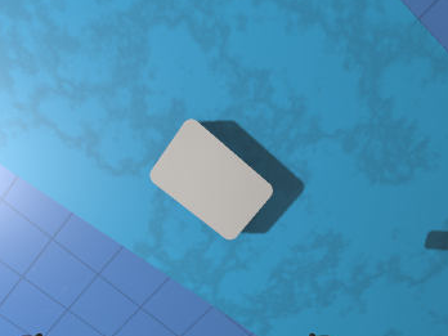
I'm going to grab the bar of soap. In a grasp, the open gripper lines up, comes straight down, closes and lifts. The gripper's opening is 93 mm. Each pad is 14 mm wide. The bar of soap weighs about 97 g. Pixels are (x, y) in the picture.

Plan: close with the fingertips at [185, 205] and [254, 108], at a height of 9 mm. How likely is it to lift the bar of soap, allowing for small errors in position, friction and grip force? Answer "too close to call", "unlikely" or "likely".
too close to call
